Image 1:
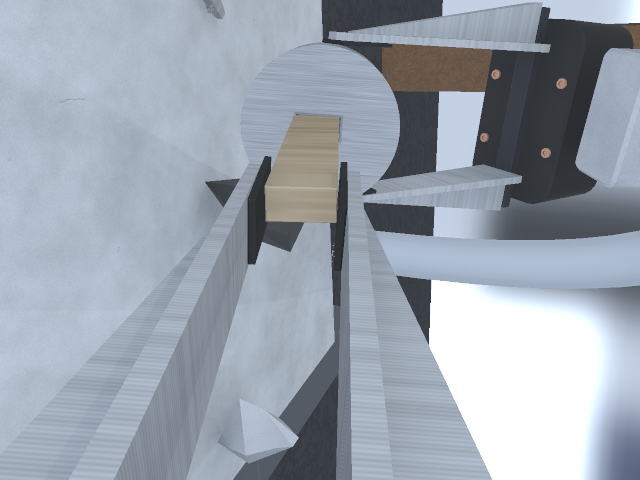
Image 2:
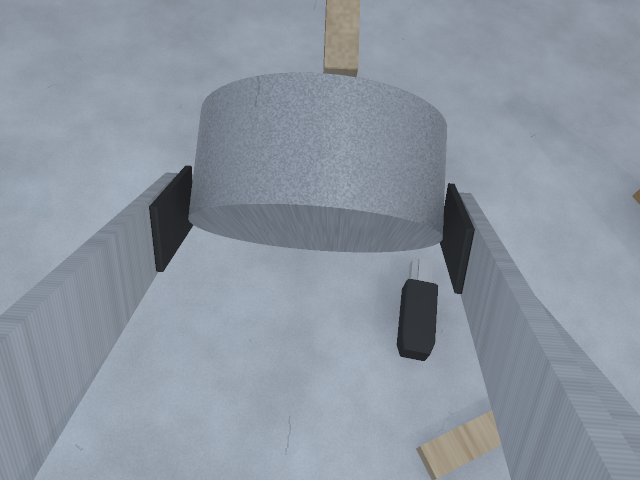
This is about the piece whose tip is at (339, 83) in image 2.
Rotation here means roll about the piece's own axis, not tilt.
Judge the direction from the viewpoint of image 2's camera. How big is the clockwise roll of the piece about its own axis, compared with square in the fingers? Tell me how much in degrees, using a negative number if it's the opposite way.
3
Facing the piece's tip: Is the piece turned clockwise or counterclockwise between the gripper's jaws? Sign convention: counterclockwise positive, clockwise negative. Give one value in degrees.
-3
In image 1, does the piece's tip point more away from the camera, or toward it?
Away
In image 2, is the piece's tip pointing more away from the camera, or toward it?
Toward
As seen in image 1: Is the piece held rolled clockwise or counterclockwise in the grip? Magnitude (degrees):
Counterclockwise, 3°
